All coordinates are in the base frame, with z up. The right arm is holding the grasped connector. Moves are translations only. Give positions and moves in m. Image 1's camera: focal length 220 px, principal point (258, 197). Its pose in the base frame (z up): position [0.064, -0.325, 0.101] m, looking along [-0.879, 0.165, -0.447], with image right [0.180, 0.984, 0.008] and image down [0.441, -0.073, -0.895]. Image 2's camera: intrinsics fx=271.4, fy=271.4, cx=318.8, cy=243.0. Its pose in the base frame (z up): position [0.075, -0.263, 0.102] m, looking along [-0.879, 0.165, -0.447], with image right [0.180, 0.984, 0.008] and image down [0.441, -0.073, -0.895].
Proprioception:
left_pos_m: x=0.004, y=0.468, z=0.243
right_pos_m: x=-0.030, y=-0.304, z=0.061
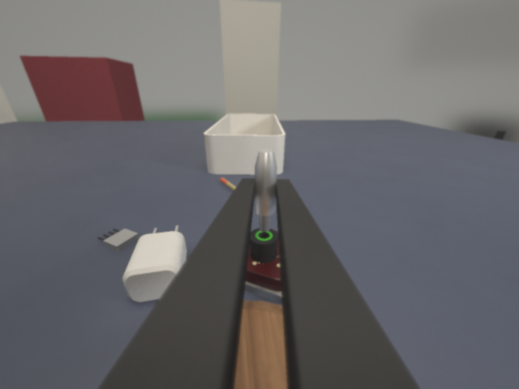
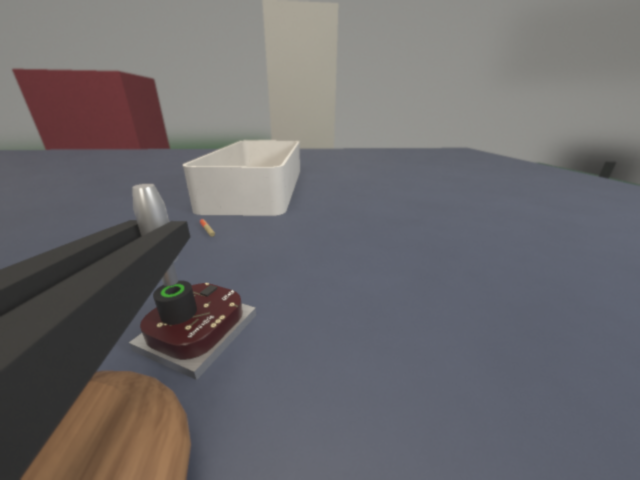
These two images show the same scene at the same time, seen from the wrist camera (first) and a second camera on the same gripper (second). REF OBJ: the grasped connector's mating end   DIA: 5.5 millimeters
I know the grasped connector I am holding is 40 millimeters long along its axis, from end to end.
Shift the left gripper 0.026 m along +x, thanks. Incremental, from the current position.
x=0.026, y=0.000, z=0.000

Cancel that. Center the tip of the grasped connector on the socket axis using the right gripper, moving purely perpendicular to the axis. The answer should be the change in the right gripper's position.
x=0.000, y=0.000, z=0.000
